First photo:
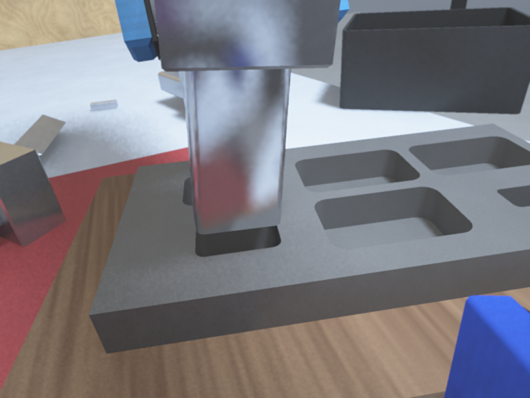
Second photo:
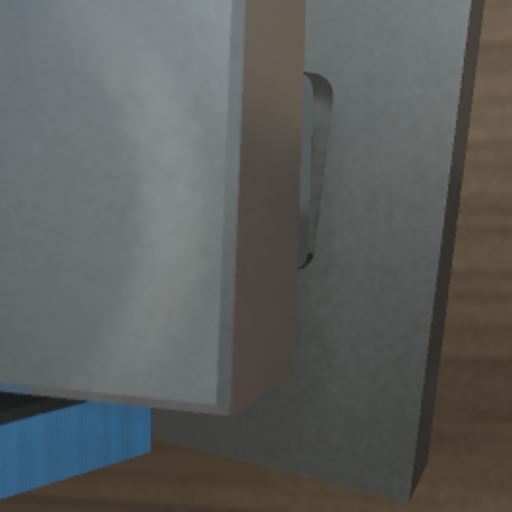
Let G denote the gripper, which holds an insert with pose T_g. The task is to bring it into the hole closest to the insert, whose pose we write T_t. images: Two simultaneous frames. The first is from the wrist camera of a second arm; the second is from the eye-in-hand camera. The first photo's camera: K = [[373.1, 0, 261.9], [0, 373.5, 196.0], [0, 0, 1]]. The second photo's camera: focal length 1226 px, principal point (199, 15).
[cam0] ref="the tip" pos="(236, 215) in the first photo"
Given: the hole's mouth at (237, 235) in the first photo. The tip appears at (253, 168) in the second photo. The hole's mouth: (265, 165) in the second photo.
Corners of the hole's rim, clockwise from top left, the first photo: (195, 226), (274, 215), (282, 245), (194, 258)
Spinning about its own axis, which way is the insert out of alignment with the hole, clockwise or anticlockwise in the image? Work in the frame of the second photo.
It's out anticlockwise.
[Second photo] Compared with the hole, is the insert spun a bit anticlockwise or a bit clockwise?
anticlockwise
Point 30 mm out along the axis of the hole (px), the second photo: (207, 183)
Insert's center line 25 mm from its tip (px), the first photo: (235, 154)
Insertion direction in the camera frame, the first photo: [0.07, 0.85, 0.53]
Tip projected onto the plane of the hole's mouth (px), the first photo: (238, 236)
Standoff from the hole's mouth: 10.1 mm
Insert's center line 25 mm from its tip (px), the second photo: (205, 166)
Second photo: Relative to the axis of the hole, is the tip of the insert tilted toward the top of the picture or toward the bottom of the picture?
Down
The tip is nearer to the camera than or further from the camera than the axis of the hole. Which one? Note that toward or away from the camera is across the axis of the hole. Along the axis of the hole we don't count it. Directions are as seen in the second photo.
Nearer
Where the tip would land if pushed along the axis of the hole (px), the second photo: (270, 163)
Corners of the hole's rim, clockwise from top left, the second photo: (219, 59), (336, 76), (312, 274), (196, 251)
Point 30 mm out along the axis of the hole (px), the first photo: (228, 167)
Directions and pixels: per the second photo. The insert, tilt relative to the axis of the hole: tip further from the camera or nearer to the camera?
Further
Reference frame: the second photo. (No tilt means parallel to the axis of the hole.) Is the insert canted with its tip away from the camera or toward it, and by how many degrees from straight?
Tip away from the camera, 3°
